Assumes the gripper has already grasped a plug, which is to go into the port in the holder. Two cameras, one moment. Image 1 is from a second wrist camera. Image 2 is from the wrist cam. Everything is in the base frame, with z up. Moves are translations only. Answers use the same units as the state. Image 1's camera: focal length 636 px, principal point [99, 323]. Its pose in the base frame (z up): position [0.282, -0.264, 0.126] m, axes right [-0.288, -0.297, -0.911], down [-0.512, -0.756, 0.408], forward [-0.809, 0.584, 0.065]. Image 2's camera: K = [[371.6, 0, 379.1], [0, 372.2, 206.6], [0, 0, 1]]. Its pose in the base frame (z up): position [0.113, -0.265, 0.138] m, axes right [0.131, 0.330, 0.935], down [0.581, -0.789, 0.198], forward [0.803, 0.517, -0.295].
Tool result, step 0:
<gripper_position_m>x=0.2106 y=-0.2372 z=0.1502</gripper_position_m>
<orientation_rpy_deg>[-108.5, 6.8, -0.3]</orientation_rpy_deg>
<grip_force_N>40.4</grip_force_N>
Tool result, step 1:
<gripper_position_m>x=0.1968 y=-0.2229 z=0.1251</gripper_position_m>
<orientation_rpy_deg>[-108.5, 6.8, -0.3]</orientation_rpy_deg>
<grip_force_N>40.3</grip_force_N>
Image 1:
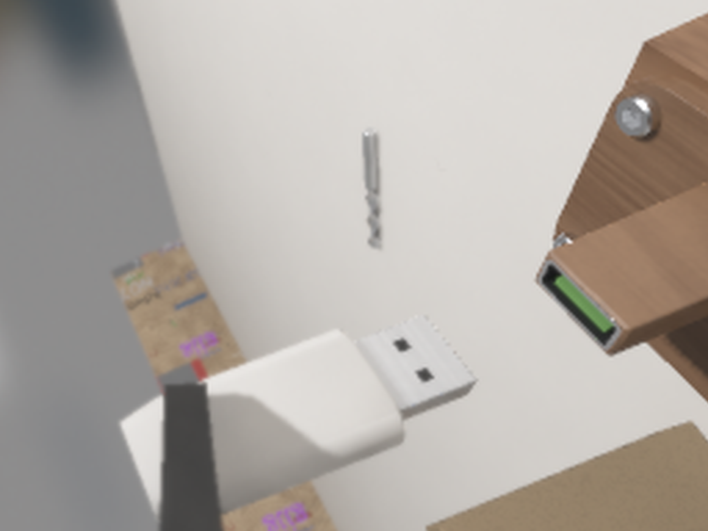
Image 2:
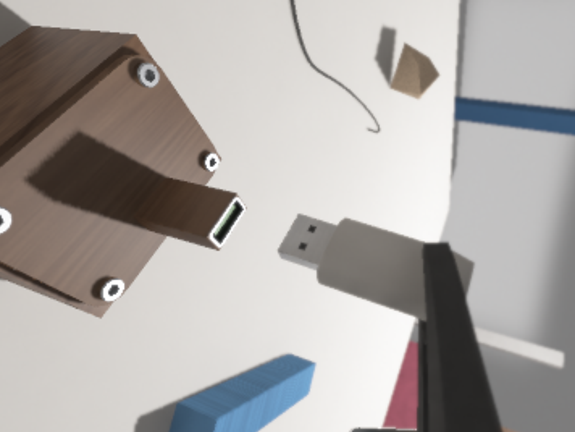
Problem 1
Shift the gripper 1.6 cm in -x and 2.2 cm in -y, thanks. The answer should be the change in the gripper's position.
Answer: x=-0.0160 y=-0.0220 z=0.0000
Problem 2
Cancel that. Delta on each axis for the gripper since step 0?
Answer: x=-0.0138 y=0.0143 z=-0.0251
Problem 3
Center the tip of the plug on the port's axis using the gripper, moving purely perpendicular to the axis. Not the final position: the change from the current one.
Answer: x=-0.0003 y=-0.0007 z=0.0000
